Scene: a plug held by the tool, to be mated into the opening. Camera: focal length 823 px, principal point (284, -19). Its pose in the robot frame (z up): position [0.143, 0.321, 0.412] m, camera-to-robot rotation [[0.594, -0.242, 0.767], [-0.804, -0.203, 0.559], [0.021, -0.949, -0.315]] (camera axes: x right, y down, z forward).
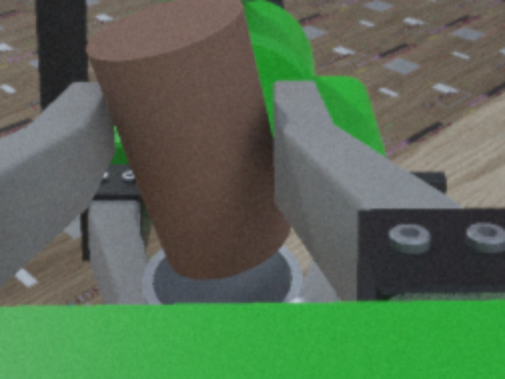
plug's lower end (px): (228, 237)
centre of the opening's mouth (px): (222, 276)
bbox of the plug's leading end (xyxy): [166, 199, 290, 279]
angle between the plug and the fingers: 84°
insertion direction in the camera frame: [-0.02, 0.95, 0.32]
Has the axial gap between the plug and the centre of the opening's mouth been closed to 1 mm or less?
no
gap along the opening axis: 10.7 mm
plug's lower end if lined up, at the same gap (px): (222, 230)
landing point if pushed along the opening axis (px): (229, 283)
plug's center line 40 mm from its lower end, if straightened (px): (228, 42)
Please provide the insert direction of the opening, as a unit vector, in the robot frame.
[0.00, 0.00, -1.00]
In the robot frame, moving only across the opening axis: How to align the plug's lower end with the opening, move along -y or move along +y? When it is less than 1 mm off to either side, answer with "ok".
+y
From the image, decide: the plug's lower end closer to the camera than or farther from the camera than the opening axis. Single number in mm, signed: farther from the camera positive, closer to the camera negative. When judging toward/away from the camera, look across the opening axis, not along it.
-2.2
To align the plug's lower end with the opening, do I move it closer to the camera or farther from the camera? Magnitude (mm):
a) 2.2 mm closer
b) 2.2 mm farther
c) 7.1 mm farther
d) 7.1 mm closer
b
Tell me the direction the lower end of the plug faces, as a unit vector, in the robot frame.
[0.14, -0.22, -0.97]
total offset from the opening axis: 2.5 mm
